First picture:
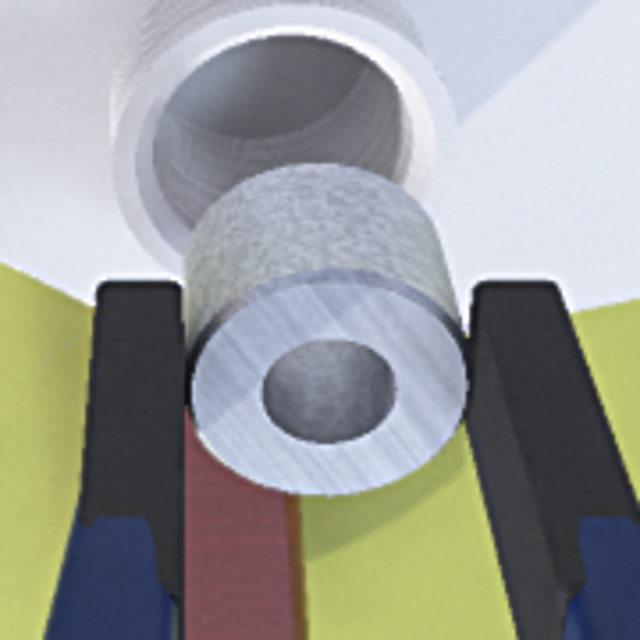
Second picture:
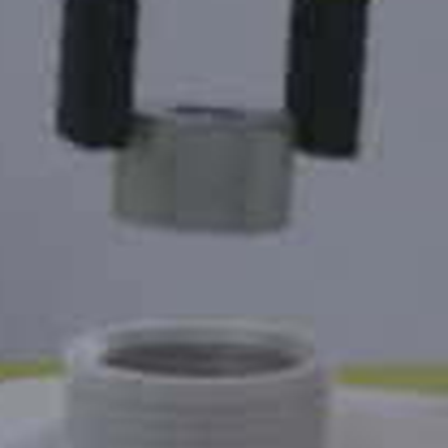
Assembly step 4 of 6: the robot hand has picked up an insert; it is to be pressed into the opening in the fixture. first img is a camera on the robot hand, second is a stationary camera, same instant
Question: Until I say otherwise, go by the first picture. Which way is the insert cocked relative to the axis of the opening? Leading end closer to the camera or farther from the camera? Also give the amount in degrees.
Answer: closer, 1°
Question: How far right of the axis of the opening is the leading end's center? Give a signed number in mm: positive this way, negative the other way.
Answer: 0.1
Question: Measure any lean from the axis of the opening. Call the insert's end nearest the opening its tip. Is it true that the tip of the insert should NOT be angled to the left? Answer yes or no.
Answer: no
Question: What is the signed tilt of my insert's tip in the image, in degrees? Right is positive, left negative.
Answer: 4°
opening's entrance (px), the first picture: (286, 160)
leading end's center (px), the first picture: (313, 272)
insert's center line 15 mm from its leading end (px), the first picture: (328, 388)
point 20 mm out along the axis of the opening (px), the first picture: (313, 278)
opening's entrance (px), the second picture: (199, 351)
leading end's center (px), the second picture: (201, 219)
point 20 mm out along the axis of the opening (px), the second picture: (201, 213)
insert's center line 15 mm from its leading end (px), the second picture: (207, 115)
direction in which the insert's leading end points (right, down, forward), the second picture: [-0.08, 0.98, 0.16]
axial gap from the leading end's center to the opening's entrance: 19.2 mm
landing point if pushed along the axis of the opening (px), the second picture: (198, 351)
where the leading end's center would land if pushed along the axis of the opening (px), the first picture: (287, 160)
